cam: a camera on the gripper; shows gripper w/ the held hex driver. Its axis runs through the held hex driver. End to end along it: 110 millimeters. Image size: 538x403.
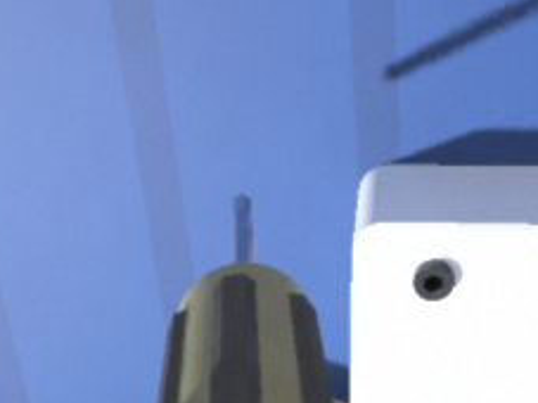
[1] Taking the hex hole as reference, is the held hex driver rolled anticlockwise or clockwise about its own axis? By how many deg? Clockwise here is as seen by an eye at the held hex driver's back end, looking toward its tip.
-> Unclear from this view: somewhere between 13° clockwise and 20° anticlockwise. A closer look or another angle would help.
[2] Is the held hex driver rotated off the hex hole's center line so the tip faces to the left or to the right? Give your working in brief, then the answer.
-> Tip at (241,202)
50 mm back along its center line: (244,300)
If it were straight, that would be at (198,337)
The difference has a component of 43.2 px to the right
At about 6.58 px/mm, that's 43.2 / 6.58 = 6.6 mm
Its back end leans asin(6.6 / 50) = 8° that way, so its tip points to the left
So: Left
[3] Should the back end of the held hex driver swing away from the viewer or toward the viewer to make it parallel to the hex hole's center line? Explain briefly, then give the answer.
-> If it were straight, the held hex driver would be seen about 25° from end-on
It's seen about 17° from end-on
Its back end leans 25 - 17 = 8° toward the viewer, so its tip points away from the viewer
So: Away
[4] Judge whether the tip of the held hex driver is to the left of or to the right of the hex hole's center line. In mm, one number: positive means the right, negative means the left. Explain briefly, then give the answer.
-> Tip at (241,202), hex hole at (433,285)
Gap along the axis ≈ 6.8 mm
Pushed straight in, it lands at (246,188)
Its miss has a component of 197.7 px to the left
Scale that way ≈ 5.03 px/mm
Offset = 197.7 / 5.03 = 39.3 mm
So: -39.3
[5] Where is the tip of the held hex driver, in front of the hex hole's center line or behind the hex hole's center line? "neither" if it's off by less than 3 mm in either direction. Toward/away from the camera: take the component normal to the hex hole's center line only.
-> In front
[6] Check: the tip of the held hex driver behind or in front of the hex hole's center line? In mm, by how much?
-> 16.3 mm in front
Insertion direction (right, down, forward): [0.13, -0.54, 0.83]
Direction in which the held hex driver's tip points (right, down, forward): [-0.01, -0.44, 0.90]
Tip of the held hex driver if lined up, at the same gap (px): (434,301)
